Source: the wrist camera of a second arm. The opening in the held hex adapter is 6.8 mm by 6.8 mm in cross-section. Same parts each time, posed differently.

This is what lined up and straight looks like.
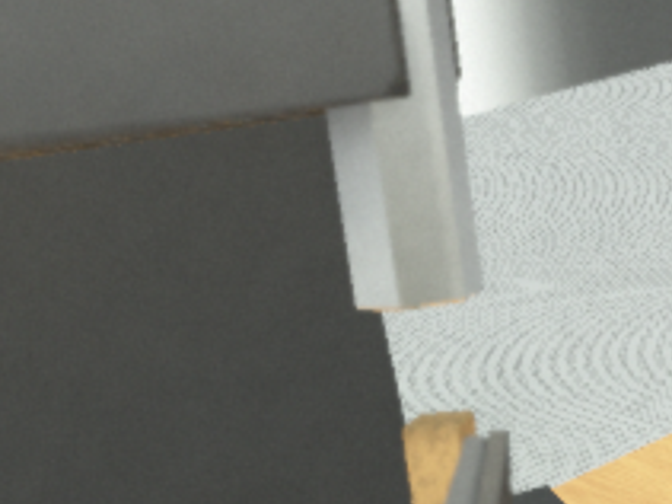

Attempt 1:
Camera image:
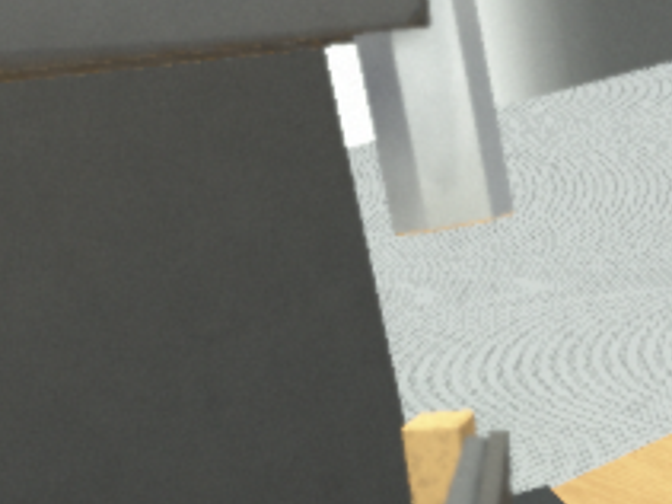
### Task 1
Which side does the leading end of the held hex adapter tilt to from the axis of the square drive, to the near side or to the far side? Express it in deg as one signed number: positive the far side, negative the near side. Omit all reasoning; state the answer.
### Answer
-2.0
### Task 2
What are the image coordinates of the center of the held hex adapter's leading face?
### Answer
x=455, y=225
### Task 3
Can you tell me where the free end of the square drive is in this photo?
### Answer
x=438, y=417
